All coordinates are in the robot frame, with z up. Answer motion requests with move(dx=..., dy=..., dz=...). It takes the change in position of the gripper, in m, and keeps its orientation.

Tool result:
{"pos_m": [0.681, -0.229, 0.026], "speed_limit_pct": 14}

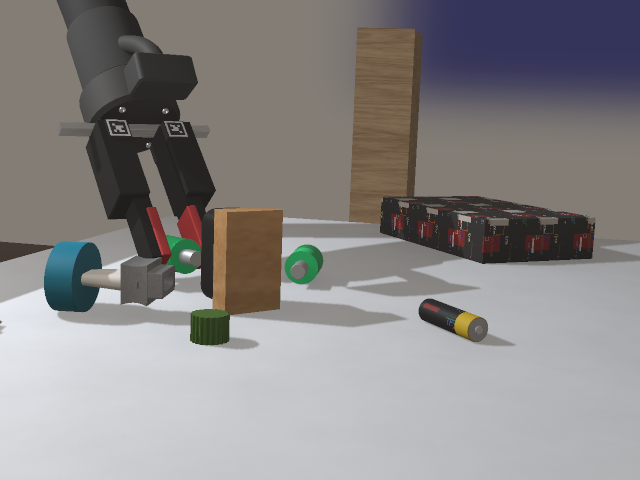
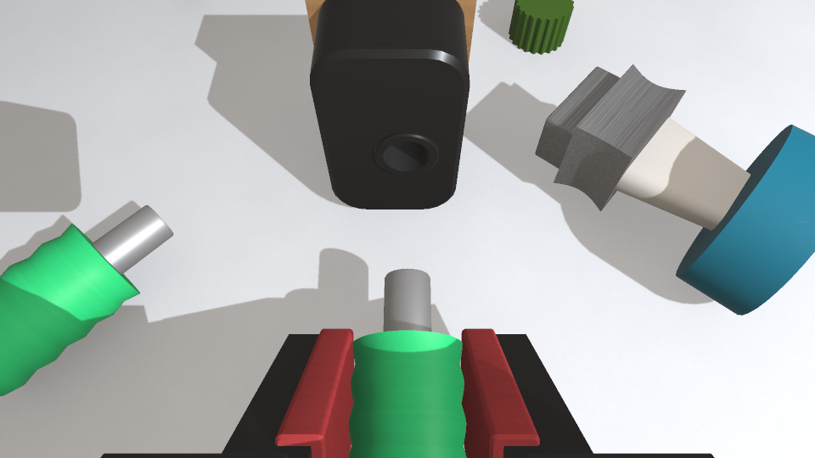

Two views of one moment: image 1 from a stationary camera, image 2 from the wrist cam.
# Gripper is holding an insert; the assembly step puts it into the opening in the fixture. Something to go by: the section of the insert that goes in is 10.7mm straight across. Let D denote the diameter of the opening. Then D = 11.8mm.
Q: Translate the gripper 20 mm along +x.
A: move(dx=0.020, dy=0.000, dz=0.000)
